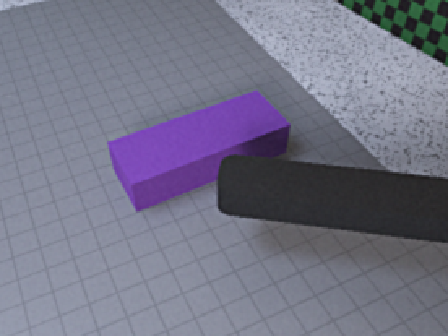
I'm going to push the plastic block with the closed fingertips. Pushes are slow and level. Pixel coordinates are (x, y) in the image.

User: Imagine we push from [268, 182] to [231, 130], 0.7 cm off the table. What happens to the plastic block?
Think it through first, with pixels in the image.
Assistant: In the image, it goes mostly up.
The center of mass is at [200, 147]. Projected to the push's height, it's at [200, 152].
The push's line passes right of the center of mass.
Pushing up, right of the center of mass, turns it counterclockwise.
Answer: It slides, and turns counterclockwise by about 35° (seen from above).
